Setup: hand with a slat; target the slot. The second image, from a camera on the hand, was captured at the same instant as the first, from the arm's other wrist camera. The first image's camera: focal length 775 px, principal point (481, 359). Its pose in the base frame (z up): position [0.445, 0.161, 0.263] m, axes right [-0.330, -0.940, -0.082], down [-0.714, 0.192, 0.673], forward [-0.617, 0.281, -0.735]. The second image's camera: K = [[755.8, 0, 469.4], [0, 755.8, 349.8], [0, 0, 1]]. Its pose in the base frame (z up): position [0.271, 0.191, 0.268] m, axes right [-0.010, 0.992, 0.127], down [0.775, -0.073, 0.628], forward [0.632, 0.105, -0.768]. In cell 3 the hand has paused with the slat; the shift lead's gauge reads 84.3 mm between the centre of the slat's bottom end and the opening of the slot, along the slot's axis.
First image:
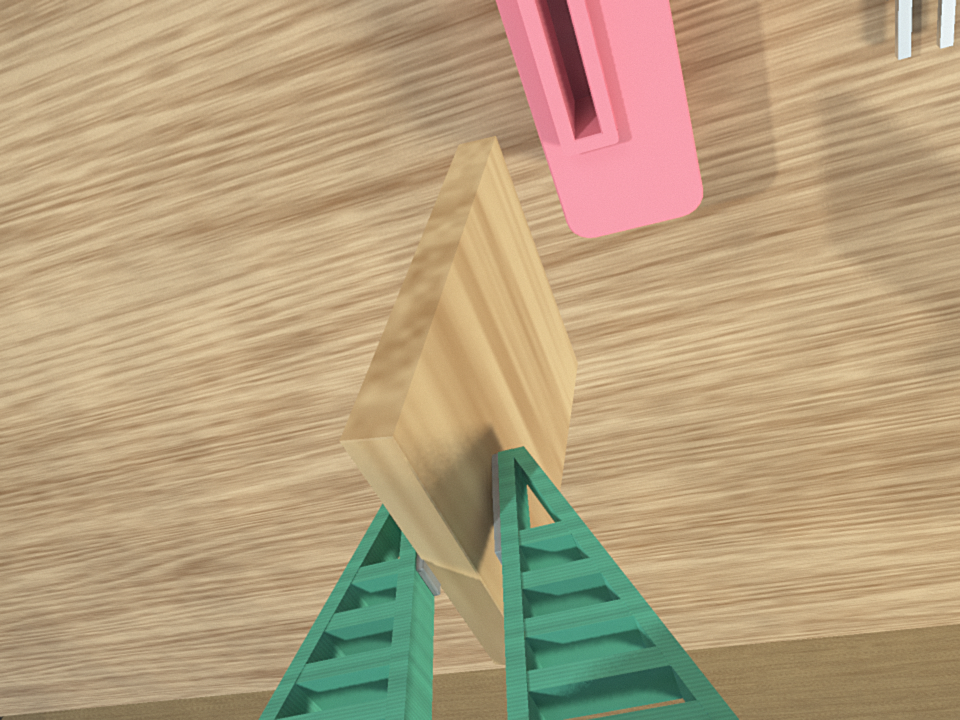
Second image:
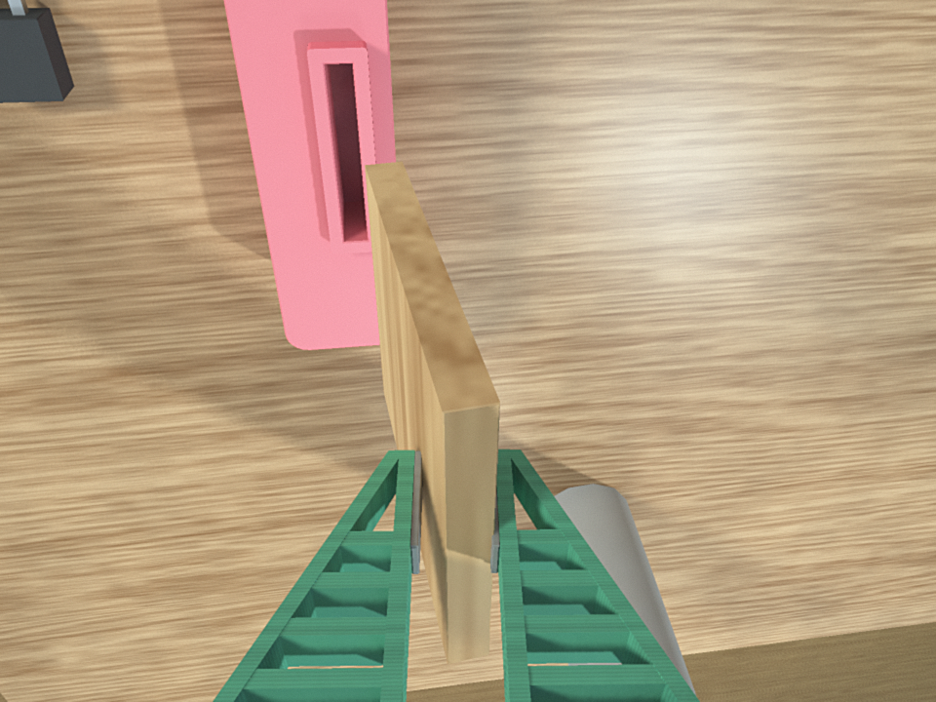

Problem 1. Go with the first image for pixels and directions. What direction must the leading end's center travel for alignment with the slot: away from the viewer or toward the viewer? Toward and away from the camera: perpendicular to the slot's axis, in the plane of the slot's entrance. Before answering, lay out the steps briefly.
The first image: leading end at (524, 264), slot at (561, 41)
The second image: leading end at (392, 288), slot at (347, 159)
Let g be the gap along the axis, d the offset away from the first image's camera, and s the offset to the right in the first image
s ≈ -6.0 mm
In the first image it looks 40.6 mm out along the axis: 0.34 g + 0.94 d + 0.04 s = 40.6
In the second image it looks 25.7 mm out along the axis: 0.42 g - 0.88 d - 0.22 s = 25.7
Solving: g = 84.8 mm, d = 12.8 mm
Answer: Toward
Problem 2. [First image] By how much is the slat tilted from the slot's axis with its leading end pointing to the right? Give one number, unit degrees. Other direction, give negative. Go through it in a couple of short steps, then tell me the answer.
Leading end at (524, 264)
50 mm back along its center line: (477, 465)
If it were straight, that would be at (511, 459)
The difference has a component of 33.9 px to the left
At about 6.6 px/mm, that's 33.9 / 6.6 = 5.1 mm
Its rear end leans asin(5.1 / 50) = 6° that way, so its leading end points to the right
Answer: 6
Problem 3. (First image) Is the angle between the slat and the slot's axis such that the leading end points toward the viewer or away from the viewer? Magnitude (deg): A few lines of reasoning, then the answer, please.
Leading end at (524, 264)
50 mm back along its center line: (477, 465)
If it were straight, that would be at (511, 459)
The difference has a component of 9.9 px away from the viewer
At about 4.28 px/mm, that's 9.9 / 4.28 = 2.3 mm
Its rear end leans asin(2.3 / 50) = 3° that way, so its leading end points toward the viewer
Answer: Toward, 3°
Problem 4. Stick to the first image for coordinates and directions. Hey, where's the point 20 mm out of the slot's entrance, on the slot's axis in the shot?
(561, 71)
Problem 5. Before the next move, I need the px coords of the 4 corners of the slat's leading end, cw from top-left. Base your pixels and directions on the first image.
(459, 143), (496, 135), (578, 362), (547, 366)
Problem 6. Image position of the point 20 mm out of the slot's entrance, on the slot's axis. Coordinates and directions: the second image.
(348, 190)
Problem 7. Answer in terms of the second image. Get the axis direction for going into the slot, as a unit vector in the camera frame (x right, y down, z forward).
[-0.13, -0.63, 0.77]
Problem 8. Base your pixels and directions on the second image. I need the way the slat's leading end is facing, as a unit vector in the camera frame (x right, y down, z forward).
[-0.24, -0.61, 0.76]
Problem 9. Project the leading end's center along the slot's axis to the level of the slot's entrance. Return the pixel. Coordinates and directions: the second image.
(378, 126)
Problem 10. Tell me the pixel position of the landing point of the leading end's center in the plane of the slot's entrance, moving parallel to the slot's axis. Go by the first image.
(537, 87)
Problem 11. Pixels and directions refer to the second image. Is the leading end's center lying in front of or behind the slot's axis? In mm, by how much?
In front, 10.4 mm
